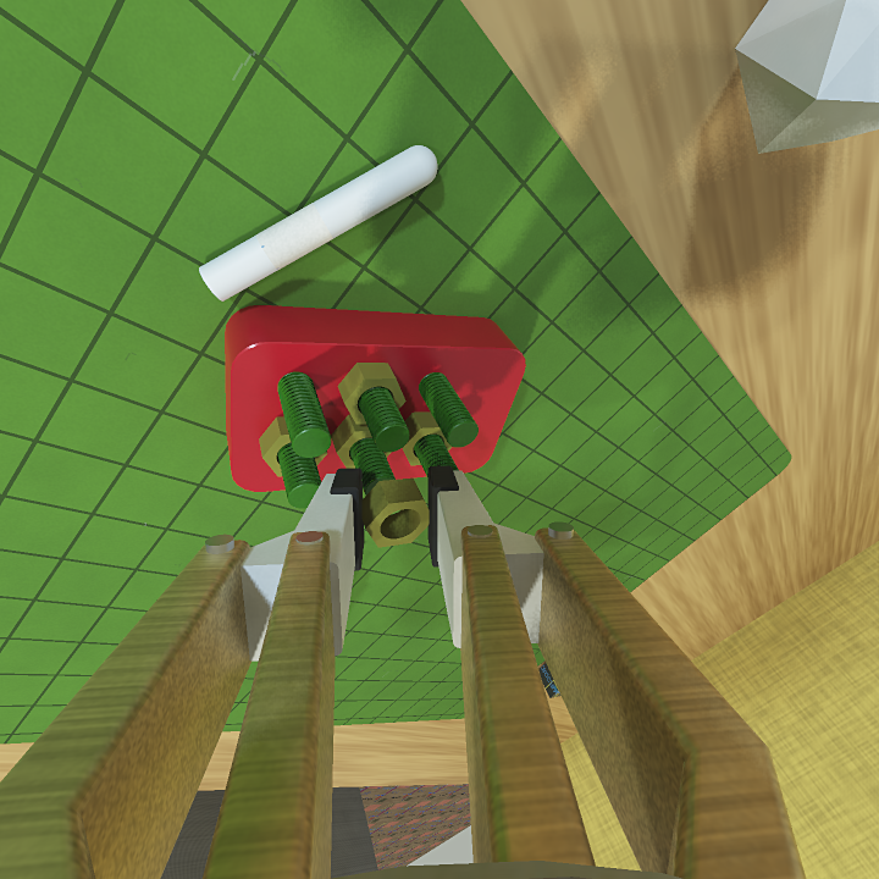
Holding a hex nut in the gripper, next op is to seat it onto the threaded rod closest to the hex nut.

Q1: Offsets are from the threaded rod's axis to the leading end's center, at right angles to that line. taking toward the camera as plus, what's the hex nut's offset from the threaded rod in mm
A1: +5.7 mm
